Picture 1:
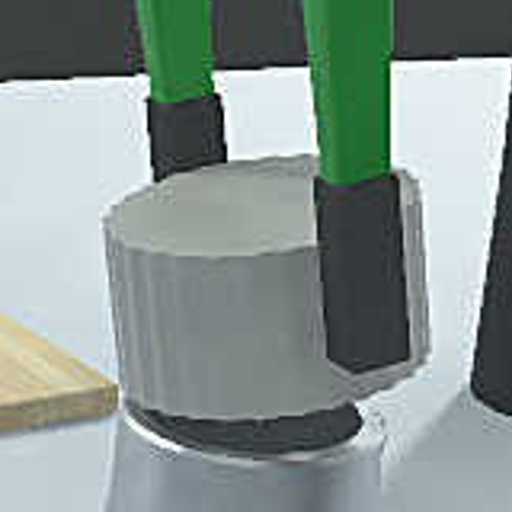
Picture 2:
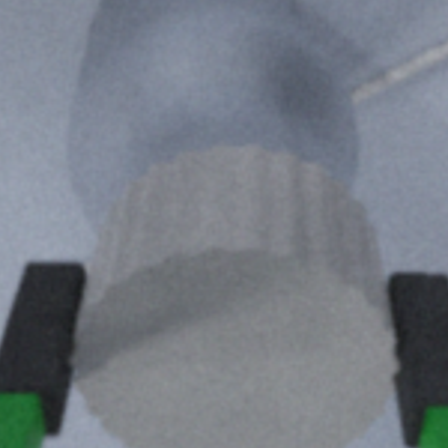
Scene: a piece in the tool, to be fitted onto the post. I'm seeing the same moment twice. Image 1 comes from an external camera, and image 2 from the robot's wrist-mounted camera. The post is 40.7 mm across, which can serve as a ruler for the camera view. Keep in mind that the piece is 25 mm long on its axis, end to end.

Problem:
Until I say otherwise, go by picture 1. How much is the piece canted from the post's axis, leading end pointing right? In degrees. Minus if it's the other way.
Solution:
+11
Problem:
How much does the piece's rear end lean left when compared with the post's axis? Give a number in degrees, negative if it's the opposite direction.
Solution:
+11
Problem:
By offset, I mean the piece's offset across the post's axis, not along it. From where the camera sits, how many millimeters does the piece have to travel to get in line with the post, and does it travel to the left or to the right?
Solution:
2 mm, to the left
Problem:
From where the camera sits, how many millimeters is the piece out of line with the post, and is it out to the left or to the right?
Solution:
2 mm, to the right
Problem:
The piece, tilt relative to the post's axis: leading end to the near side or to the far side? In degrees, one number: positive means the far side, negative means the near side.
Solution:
0
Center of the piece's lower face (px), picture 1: (273, 363)
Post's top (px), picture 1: (252, 411)
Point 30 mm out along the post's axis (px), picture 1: (276, 222)
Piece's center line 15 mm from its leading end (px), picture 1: (265, 269)
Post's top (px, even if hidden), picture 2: (232, 257)
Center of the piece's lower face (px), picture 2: (237, 266)
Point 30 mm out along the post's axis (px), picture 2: (249, 356)
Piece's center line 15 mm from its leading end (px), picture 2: (235, 328)
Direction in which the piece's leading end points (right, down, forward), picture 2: [0.03, -0.63, 0.77]
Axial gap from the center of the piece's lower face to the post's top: 8 mm
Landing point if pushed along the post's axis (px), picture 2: (233, 245)
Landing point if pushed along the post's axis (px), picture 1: (267, 410)
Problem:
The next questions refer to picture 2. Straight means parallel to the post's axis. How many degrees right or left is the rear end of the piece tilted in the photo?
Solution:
7° left.
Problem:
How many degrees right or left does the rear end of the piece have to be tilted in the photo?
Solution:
7° right.
